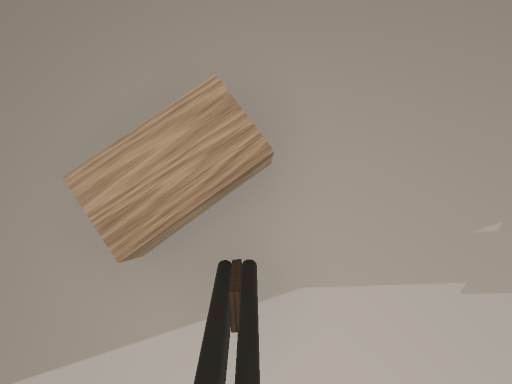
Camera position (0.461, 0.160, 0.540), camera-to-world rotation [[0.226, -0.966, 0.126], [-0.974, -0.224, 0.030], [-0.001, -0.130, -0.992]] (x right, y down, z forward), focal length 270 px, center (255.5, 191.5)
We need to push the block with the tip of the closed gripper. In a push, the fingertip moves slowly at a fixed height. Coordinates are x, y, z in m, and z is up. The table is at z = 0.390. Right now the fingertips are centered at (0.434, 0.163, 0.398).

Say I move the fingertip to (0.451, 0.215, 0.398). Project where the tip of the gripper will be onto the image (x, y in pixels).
(149, 222)

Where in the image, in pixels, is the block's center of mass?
(176, 170)

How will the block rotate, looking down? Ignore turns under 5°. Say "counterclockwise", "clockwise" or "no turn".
clockwise

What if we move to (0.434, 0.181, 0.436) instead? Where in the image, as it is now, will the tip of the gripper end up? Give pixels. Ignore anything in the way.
(184, 284)

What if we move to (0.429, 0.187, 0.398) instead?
(189, 277)

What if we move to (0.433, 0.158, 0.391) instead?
(248, 279)
